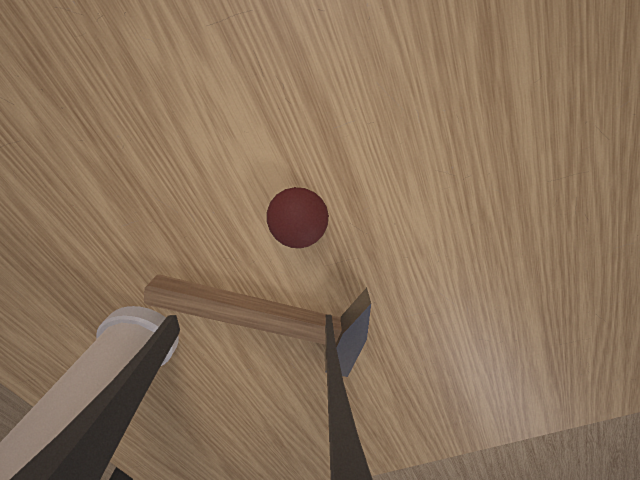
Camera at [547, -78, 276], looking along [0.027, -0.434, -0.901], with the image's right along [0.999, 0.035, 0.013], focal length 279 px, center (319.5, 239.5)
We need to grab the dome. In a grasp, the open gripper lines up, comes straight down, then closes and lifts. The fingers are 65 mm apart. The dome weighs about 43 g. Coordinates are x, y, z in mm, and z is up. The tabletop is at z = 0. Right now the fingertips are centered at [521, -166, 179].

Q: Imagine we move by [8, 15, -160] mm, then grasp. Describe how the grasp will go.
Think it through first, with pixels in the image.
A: Open fingertips: [260, 189] and [329, 190]
Their height above the table: 19 mm
Way in: clear.
Between the pads: nothing. They close 3 mm to the side of it.
Answer: The fingers miss it, and close on air.
